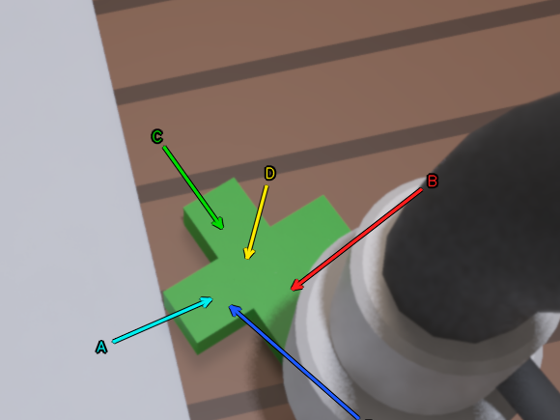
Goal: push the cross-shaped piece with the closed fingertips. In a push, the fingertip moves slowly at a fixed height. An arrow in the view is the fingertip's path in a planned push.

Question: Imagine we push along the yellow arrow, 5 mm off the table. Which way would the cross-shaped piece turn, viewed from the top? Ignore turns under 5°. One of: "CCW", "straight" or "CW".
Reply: CCW
